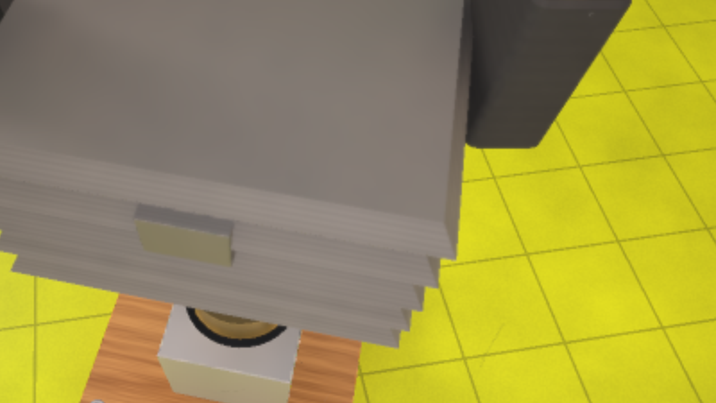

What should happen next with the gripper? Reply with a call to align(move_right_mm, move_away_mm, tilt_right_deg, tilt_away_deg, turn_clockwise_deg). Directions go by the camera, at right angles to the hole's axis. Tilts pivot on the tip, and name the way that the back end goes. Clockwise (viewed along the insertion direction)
align(0.0, 0.1, 0, 0, 0)
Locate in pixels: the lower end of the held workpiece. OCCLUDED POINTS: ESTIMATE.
[242, 294]
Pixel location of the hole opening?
[242, 294]
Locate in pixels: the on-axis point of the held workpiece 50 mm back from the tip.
[236, 141]
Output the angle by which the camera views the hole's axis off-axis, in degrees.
27 deg
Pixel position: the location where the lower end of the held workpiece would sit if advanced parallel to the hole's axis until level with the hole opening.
[242, 294]
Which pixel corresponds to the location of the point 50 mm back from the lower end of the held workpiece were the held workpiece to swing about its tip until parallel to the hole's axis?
[234, 141]
